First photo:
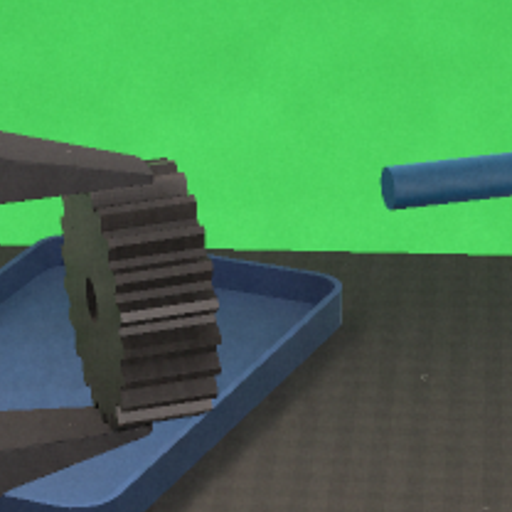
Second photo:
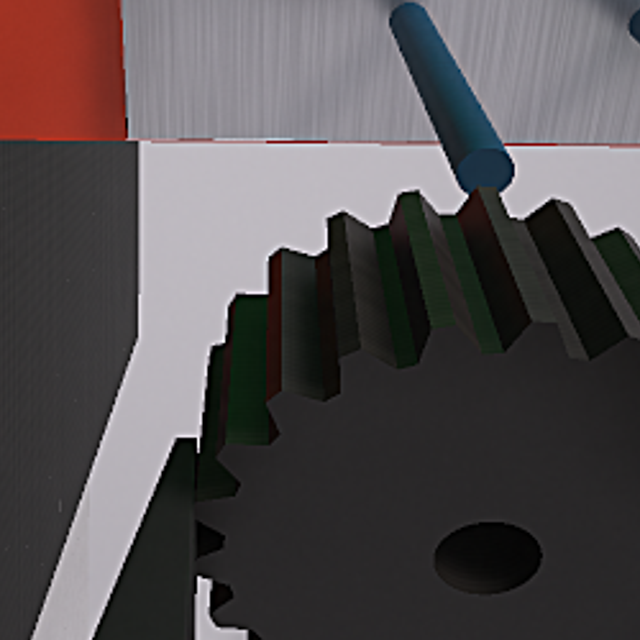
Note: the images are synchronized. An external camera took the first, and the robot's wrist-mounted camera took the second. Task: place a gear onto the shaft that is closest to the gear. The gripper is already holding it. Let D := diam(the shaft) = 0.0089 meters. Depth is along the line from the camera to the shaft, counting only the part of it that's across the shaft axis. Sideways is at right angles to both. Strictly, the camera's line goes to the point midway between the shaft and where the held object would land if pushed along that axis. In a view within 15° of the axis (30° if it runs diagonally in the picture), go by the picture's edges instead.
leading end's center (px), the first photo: (184, 285)
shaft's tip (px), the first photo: (387, 188)
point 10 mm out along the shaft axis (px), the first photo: (340, 194)
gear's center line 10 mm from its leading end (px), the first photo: (136, 293)
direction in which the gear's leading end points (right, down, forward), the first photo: [0.98, -0.14, 0.16]
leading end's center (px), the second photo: (447, 393)
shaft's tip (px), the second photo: (485, 173)
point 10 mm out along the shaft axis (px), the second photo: (503, 209)
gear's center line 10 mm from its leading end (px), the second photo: (465, 470)
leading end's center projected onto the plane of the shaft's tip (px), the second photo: (387, 184)
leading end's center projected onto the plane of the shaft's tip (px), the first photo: (390, 260)
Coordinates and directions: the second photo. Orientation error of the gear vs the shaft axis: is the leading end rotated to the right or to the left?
right
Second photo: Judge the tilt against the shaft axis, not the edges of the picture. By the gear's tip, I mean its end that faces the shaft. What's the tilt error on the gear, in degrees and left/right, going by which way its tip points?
2° right
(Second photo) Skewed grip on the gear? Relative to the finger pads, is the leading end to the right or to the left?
right
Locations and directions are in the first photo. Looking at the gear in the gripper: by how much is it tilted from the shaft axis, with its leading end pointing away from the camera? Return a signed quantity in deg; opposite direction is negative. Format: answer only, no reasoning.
-1
